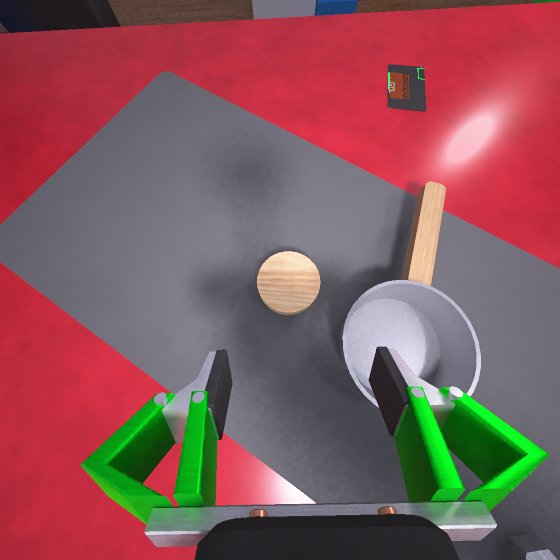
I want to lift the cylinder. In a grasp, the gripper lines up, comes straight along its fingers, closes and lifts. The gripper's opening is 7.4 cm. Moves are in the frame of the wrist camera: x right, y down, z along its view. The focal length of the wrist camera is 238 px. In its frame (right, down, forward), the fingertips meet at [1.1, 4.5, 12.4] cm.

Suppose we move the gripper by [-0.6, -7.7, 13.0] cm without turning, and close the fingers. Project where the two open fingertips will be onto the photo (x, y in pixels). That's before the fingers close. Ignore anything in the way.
[250, 250] and [319, 249]

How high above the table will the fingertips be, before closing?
2.5 cm

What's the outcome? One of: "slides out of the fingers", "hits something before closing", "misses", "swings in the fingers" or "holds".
slides out of the fingers

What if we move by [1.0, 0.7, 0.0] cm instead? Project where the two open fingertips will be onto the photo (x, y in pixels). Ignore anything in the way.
[248, 381] and [390, 378]

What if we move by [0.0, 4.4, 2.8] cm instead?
[239, 418] and [355, 416]
